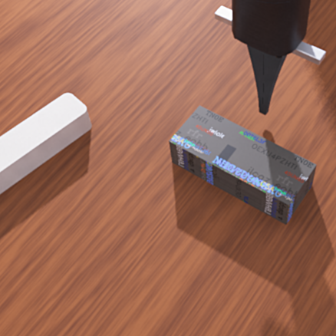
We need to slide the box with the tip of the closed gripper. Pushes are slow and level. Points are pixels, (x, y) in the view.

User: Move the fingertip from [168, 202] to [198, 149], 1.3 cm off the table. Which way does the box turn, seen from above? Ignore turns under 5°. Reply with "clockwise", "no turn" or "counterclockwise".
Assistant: clockwise
